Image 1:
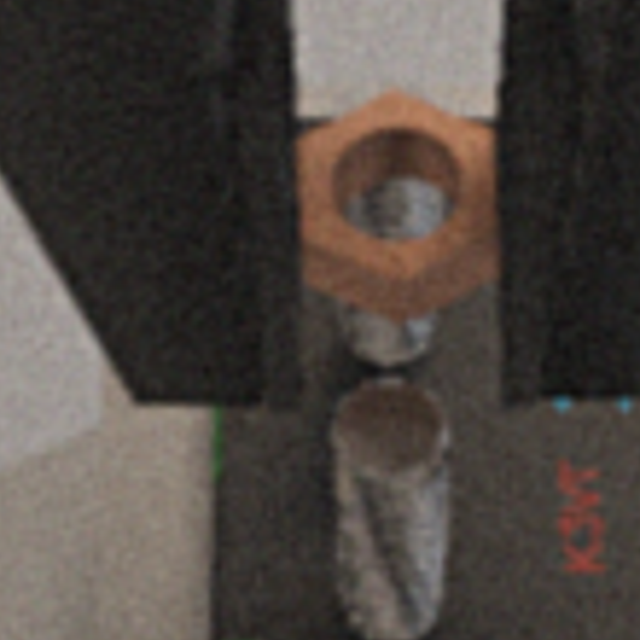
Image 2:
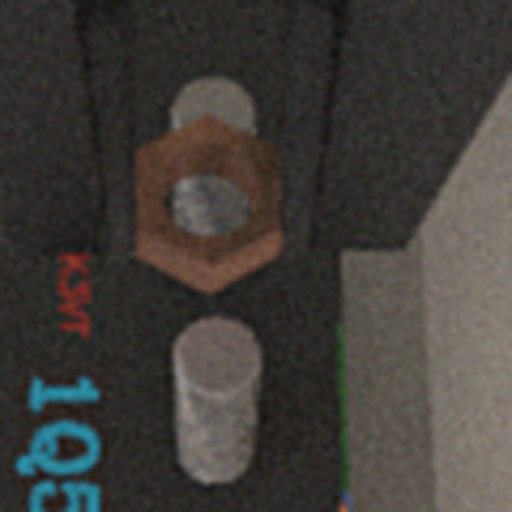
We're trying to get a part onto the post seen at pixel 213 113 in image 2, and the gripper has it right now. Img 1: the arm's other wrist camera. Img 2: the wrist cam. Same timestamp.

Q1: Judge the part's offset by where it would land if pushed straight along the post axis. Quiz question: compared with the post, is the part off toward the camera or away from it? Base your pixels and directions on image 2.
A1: Toward it
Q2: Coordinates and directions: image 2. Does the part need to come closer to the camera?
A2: No.
